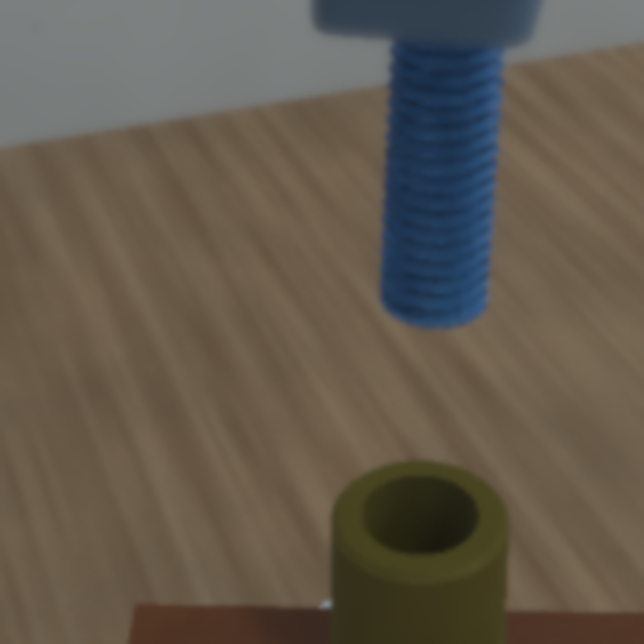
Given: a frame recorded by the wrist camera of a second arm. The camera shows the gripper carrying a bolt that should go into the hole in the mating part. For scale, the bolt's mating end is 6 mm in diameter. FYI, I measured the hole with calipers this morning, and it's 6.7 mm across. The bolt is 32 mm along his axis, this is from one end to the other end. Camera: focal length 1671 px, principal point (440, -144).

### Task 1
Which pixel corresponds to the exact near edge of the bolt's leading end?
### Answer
(432, 331)
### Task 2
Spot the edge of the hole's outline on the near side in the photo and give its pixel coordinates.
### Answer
(419, 555)
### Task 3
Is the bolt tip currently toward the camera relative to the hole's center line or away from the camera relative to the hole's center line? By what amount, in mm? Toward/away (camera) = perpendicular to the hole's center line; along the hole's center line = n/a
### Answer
1.4 mm toward
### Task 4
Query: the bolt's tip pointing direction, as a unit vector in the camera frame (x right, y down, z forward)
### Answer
[-0.05, 0.96, 0.28]
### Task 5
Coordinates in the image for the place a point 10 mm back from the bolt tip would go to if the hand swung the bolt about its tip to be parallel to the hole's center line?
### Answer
(436, 133)
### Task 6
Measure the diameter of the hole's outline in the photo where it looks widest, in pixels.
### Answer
117
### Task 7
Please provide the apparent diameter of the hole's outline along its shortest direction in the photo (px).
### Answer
79
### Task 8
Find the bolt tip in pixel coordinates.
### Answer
(433, 301)
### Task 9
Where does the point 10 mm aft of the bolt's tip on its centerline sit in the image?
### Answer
(442, 131)
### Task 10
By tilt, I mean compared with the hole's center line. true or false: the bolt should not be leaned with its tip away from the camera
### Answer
false
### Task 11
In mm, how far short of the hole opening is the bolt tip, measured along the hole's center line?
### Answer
14.9 mm
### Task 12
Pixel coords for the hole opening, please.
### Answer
(420, 513)
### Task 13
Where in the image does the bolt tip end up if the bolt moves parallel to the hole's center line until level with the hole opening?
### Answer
(428, 531)
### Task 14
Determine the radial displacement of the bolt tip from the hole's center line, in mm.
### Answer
1.5
